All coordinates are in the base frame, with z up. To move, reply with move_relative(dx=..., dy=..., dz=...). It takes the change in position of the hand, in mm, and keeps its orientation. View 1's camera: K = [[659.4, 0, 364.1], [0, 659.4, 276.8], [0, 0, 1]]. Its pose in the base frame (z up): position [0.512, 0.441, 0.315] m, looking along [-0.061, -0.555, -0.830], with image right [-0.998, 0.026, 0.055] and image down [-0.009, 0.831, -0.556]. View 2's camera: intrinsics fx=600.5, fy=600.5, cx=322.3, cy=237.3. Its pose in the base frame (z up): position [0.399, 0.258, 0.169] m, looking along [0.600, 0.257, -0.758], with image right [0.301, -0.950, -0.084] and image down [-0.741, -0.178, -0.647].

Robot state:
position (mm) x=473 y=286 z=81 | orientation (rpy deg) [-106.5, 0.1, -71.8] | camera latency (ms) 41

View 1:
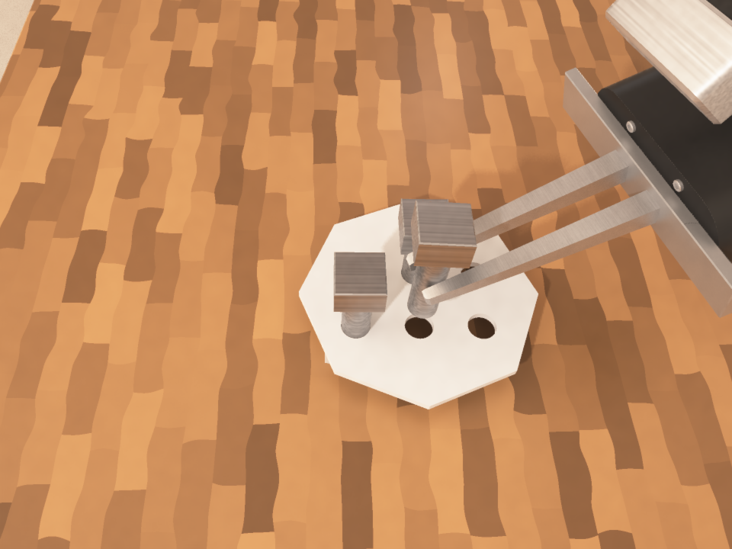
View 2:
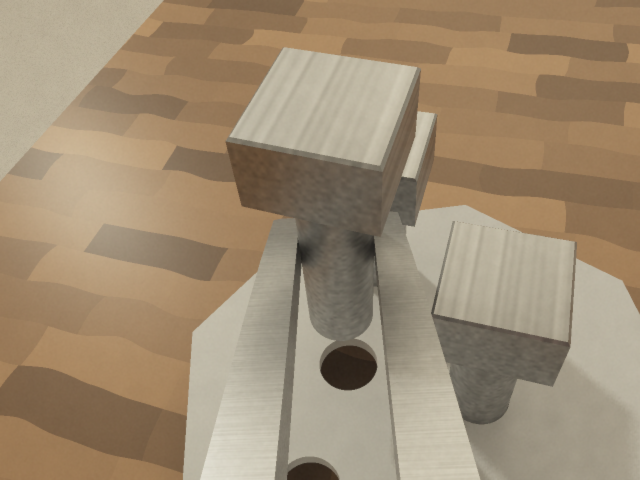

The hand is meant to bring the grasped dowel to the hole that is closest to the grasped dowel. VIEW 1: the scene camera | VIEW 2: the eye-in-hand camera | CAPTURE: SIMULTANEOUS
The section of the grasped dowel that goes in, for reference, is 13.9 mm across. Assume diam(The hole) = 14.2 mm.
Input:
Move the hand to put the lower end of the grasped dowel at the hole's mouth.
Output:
move_relative(dx=-1, dy=-1, dz=-18)
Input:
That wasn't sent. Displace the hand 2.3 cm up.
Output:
move_relative(dx=0, dy=0, dz=23)
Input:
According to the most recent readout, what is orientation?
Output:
[-106.5, 0.1, -71.8]
